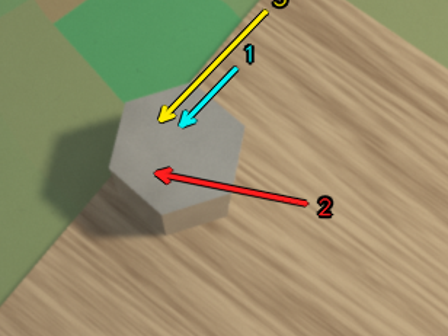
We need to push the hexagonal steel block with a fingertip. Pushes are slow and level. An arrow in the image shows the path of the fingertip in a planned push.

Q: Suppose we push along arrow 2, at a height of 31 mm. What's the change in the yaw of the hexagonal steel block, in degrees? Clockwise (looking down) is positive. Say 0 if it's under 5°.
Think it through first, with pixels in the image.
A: The push goes from (305, 203) to (157, 173).
In the image, it goes mostly left.
The center of mass is at (178, 162). Projected to the push's height, it's at (177, 153).
The push's line passes below the center of mass.
Pushing left, below the center of mass, turns it clockwise.
Answer: 48
